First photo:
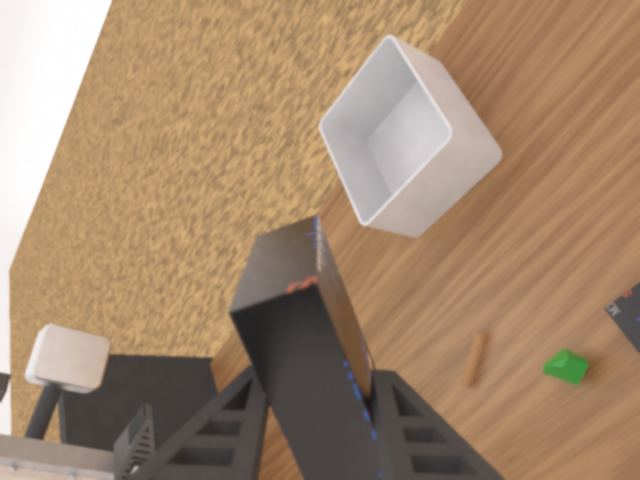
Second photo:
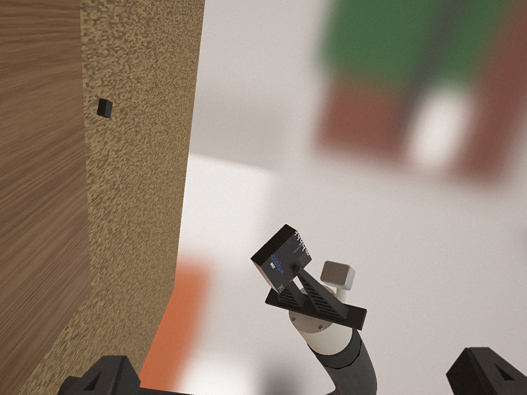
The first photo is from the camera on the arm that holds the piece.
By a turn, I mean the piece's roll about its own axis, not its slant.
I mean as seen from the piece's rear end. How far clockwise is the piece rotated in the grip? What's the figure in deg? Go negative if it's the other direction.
-23
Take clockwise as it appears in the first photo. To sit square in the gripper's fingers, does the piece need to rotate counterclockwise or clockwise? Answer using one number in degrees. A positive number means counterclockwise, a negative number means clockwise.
-23
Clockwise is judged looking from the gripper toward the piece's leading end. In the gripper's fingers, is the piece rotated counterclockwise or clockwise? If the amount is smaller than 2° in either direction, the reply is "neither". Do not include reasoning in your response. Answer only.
Counterclockwise
